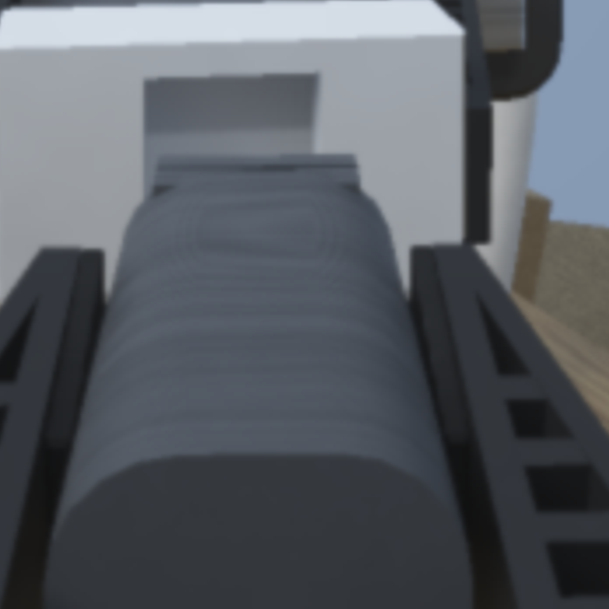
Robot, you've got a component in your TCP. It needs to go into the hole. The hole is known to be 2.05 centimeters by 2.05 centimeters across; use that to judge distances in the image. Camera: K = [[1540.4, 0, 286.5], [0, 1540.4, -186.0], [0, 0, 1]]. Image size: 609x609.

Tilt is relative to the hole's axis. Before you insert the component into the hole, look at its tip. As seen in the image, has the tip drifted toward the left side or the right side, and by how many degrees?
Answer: The right side, 5 degrees
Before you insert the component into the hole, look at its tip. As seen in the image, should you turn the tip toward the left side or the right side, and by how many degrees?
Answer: The left side, 5 degrees
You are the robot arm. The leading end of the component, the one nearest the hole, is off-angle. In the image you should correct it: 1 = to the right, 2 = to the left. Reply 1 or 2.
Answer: 2
